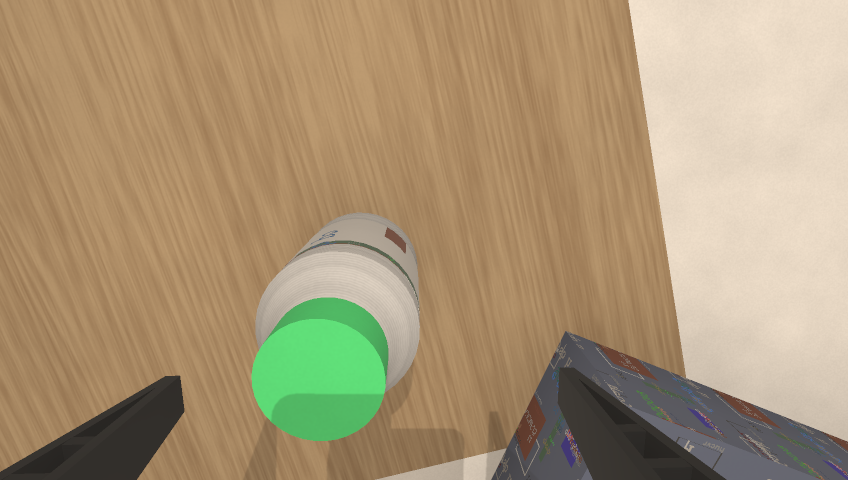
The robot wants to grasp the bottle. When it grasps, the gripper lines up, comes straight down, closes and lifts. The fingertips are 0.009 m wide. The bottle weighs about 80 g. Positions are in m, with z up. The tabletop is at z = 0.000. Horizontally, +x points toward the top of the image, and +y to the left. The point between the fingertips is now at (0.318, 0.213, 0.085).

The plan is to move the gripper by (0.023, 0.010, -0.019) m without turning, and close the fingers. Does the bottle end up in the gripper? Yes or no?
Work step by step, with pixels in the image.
Open fingertips: (167, 270) and (503, 264)
Their height above the table: 0.066 m
Way in: clear.
The fingers overlap it by 0.024 m from their tips.
They meet a corner or a slope.
That's too steep for friction to hold.
Answer: No

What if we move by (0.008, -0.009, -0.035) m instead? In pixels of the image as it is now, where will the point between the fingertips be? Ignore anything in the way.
(412, 304)

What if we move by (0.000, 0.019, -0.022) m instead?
(308, 348)

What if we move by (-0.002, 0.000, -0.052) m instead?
(384, 314)

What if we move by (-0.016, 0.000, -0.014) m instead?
(377, 419)
